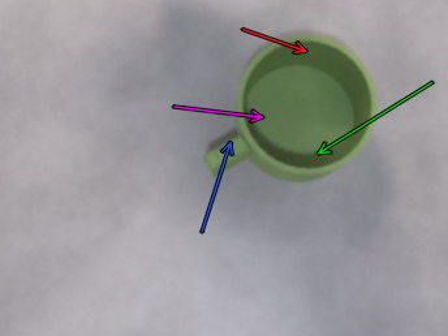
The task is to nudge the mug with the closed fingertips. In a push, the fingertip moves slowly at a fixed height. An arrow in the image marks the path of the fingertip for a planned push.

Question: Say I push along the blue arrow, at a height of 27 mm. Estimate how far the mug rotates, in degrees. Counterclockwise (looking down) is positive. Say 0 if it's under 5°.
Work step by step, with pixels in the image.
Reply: The push goes from (202, 231) to (230, 143).
In the image, it goes mostly up.
The center of mass is at (293, 119).
The push's line passes left of the center of mass.
Pushing up, left of the center of mass, turns it clockwise.
Answer: -25
